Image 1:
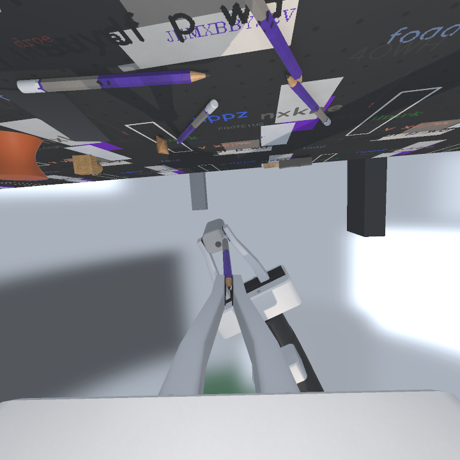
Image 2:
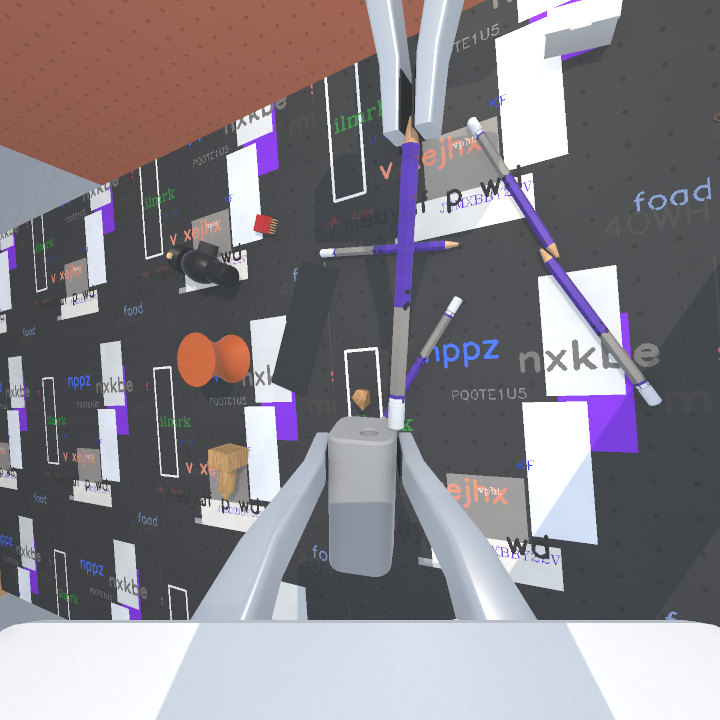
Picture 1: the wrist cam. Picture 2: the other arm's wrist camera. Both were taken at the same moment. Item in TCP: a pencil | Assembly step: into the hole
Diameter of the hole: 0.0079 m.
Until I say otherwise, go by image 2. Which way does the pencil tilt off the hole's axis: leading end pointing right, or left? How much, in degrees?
left, 1°

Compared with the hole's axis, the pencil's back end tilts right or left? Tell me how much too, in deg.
right, 1°

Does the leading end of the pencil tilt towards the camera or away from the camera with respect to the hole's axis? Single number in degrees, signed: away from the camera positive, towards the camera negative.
+1

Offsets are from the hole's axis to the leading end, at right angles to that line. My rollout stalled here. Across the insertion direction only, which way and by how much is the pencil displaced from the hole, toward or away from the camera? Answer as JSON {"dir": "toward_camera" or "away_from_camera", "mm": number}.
{"dir": "away_from_camera", "mm": 5.1}
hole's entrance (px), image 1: (218, 244)
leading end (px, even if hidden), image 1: (224, 237)
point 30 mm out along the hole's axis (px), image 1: (217, 252)
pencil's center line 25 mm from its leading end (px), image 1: (225, 243)
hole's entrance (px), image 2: (368, 432)
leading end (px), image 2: (395, 428)
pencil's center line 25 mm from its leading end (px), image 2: (398, 374)
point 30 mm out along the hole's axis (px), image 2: (369, 365)
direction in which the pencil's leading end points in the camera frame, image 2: [-0.03, 0.98, 0.21]
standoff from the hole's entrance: 0.2 mm
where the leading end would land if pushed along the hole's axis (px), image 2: (395, 428)
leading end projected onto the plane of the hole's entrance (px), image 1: (224, 237)
